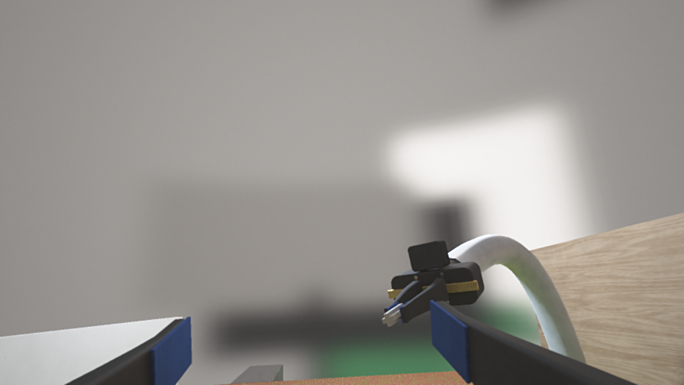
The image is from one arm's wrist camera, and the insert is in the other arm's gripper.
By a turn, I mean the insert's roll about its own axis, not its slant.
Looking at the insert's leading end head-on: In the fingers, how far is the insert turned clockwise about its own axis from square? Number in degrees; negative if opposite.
-12
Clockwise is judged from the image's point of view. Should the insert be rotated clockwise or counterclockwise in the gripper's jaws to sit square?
Clockwise
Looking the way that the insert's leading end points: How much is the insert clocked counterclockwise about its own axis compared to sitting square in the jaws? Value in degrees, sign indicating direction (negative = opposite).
-12
